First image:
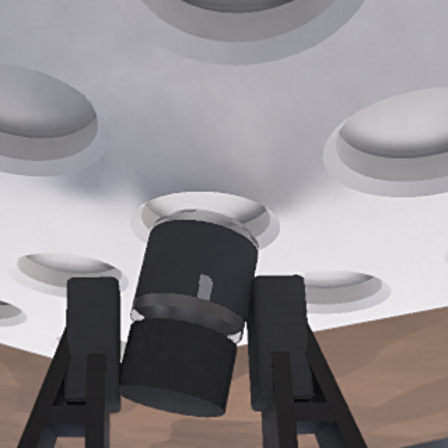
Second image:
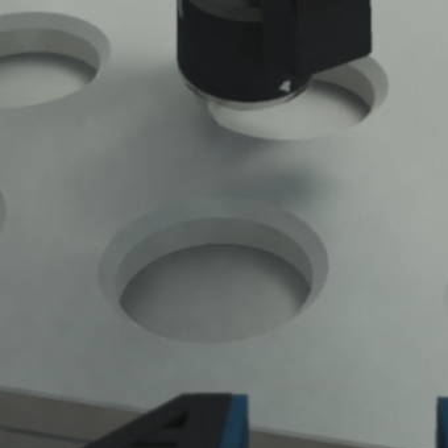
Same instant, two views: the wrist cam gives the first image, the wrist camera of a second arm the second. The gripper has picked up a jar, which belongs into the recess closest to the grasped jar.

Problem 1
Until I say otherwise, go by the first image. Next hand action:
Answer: Swing the jar's back end 8° right, pivoting on its leading end. Move the jar 7.8 mm to the far side. Then guide it straight in.

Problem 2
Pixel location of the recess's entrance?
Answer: [204, 228]

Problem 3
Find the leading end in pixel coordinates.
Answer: [206, 231]

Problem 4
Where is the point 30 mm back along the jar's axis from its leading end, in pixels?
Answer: [173, 382]

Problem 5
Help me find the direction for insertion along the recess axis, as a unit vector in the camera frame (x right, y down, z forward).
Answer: [0.07, -0.95, 0.29]

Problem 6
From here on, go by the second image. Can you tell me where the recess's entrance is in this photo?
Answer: [290, 85]

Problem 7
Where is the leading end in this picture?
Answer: [246, 74]

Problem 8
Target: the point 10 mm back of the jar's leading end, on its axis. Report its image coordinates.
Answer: [248, 20]

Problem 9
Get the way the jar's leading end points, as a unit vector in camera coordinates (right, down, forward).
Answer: [-0.03, 0.66, 0.75]

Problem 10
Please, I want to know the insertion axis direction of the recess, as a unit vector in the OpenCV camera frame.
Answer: [0.04, 0.75, 0.66]

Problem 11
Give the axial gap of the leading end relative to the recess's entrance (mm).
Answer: 4.4 mm

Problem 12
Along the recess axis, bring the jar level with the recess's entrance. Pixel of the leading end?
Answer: [247, 99]

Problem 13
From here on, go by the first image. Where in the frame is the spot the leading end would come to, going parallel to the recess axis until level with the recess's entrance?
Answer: [207, 210]

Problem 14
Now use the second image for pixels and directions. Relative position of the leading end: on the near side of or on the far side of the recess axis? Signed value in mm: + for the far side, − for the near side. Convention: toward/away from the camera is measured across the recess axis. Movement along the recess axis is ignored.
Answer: -3.8

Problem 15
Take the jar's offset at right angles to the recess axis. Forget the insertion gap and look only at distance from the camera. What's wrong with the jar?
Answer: Too close to the camera.
